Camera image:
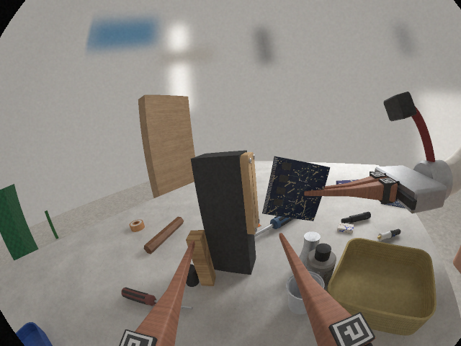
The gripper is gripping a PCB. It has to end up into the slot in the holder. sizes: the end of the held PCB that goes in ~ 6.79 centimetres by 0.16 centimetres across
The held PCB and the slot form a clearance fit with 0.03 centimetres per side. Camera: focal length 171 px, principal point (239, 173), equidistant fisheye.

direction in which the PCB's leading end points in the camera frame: [-0.98, -0.17, 0.08]
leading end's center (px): (268, 186)
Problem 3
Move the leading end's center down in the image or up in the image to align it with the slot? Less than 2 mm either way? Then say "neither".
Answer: down
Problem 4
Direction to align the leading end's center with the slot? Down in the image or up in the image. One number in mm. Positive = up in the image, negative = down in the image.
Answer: -7.9
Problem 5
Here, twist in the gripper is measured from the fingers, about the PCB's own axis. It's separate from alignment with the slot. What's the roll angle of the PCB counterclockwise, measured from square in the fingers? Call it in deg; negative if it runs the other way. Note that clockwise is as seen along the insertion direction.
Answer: -1
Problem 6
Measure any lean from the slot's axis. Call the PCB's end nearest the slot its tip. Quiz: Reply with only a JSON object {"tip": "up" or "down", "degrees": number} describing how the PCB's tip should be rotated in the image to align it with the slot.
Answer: {"tip": "down", "degrees": 11}
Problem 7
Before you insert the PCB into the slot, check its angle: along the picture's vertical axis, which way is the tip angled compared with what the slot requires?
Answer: Up
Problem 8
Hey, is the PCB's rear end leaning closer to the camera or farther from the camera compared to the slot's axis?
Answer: farther
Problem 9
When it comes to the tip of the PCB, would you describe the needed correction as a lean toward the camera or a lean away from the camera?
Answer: Away
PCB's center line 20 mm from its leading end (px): (285, 189)
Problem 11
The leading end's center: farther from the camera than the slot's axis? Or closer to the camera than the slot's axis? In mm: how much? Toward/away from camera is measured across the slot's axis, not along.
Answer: Hard to tell from this view: somewhere between 17.0 mm farther and 38.0 mm farther. A closer look or another angle would help.
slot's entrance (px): (253, 194)
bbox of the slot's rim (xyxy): [250, 160, 256, 223]
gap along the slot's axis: 11.7 mm
